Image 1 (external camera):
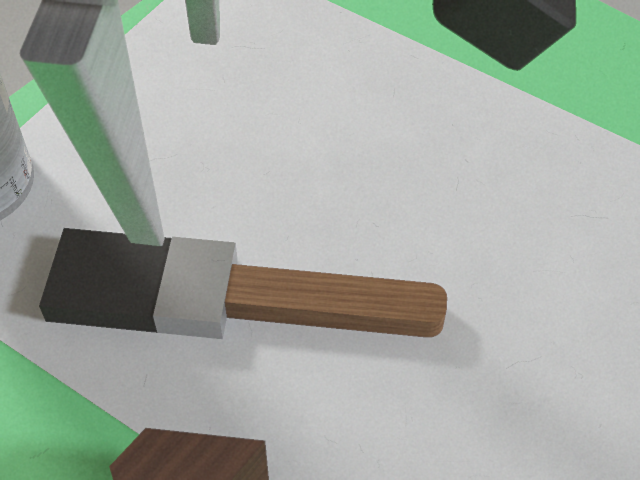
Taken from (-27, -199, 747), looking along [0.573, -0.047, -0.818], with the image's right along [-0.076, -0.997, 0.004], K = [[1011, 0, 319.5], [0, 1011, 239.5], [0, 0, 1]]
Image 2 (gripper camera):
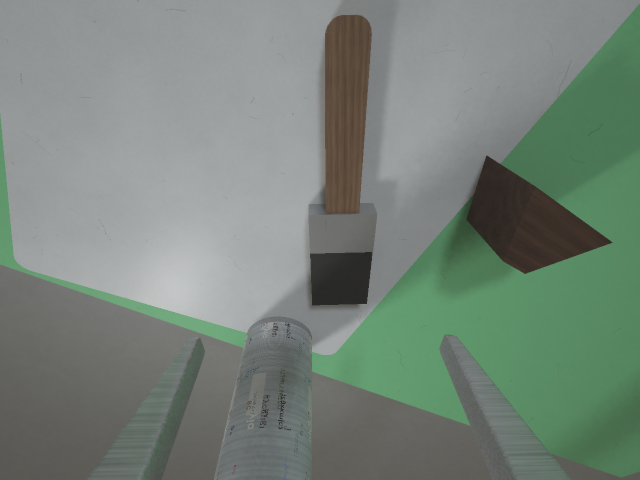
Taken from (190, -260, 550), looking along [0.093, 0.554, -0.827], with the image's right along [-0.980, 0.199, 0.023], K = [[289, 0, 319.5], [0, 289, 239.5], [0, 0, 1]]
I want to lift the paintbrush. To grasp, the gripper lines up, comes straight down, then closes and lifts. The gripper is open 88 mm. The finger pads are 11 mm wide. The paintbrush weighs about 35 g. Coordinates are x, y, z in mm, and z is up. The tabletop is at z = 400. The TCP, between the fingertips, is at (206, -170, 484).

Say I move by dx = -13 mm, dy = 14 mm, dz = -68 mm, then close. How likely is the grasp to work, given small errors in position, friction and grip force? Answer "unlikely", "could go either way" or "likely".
unlikely

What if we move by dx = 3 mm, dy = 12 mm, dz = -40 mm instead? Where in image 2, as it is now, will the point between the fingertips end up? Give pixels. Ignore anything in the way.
(319, 290)

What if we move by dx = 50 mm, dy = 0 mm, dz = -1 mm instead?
(197, 359)
